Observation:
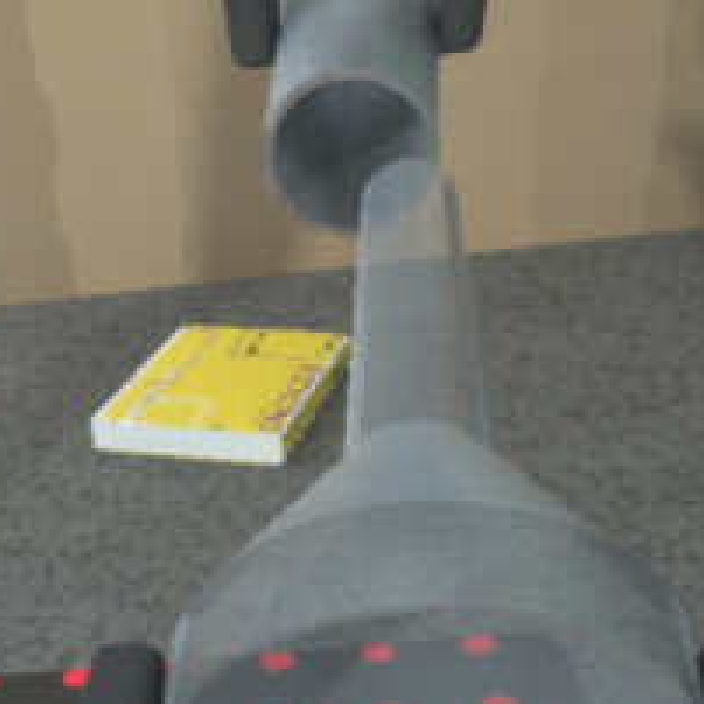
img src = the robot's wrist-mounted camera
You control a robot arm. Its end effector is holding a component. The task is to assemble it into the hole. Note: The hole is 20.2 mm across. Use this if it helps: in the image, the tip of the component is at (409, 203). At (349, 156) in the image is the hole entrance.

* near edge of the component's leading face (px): (412, 158)
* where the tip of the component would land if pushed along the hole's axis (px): (410, 155)
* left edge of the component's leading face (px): (362, 203)

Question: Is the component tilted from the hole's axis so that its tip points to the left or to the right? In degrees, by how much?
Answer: 1 deg left

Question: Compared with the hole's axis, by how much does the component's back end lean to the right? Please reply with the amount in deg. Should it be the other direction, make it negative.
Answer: 1
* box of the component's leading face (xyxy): [362, 158, 457, 245]
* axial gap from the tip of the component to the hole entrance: 0.0112 m
